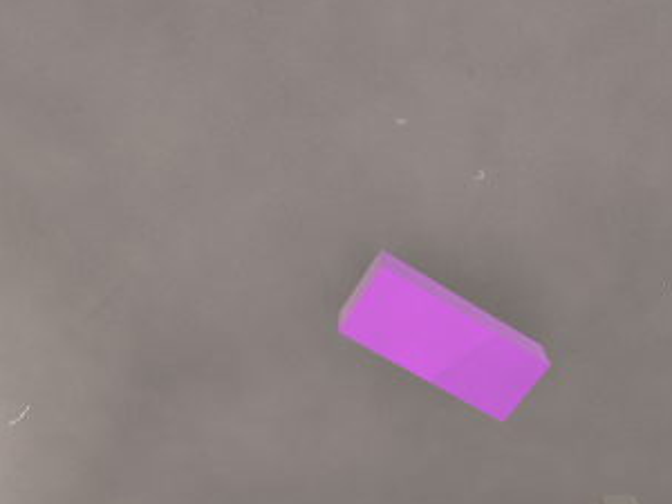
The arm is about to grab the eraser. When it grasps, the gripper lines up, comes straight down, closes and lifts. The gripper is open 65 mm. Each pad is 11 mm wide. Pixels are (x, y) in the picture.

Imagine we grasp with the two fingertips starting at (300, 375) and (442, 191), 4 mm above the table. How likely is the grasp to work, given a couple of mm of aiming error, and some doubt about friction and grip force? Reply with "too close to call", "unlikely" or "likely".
likely
